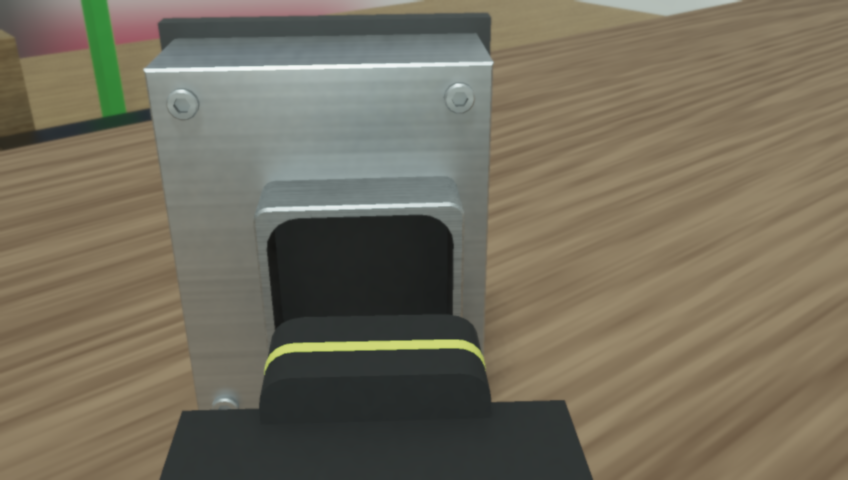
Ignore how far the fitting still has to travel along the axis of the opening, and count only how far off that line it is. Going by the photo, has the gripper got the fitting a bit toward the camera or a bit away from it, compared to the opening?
A bit toward the camera, 1.2 mm.
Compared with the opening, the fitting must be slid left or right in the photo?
Left
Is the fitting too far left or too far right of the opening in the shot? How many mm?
Right, 1.9 mm
